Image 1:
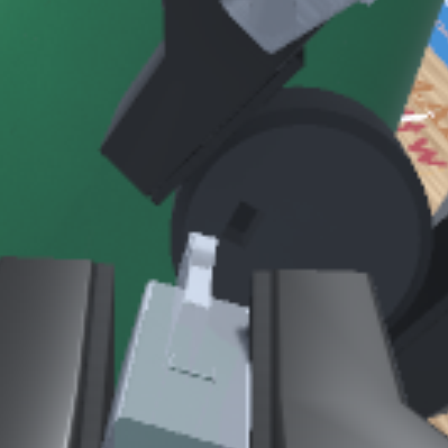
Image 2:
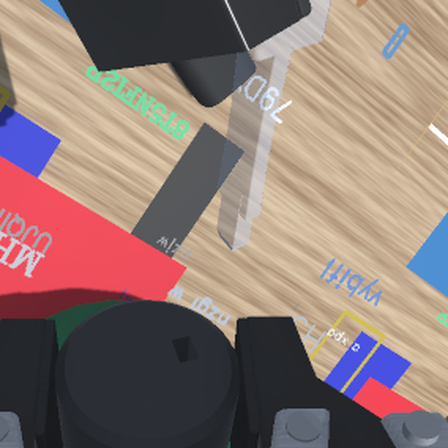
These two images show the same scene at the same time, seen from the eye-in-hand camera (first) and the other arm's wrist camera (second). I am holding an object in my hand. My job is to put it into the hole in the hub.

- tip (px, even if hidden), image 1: (197, 251)
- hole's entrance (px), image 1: (243, 225)
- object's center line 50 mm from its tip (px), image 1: (172, 436)
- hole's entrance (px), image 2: (185, 349)
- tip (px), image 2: (231, 241)
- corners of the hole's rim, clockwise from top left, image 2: (171, 340), (189, 335), (198, 358), (180, 362)
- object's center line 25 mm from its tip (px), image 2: (260, 69)
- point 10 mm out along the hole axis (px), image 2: (189, 305)
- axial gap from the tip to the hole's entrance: 21 mm
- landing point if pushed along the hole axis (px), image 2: (216, 341)
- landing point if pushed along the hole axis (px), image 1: (201, 202)

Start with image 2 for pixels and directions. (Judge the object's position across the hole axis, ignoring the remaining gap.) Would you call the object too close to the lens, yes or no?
No

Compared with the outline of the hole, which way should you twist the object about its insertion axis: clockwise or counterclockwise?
Twist it clockwise.

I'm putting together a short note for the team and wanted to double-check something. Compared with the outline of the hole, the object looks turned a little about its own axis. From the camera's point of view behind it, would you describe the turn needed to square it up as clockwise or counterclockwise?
Clockwise

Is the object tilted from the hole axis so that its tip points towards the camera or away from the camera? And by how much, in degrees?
towards, 1°

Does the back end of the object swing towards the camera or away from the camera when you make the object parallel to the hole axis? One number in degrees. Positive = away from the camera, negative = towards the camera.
-1

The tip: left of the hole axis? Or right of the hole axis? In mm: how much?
right, 4 mm

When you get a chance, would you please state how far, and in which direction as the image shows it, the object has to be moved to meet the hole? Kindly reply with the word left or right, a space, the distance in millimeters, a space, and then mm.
left 4 mm
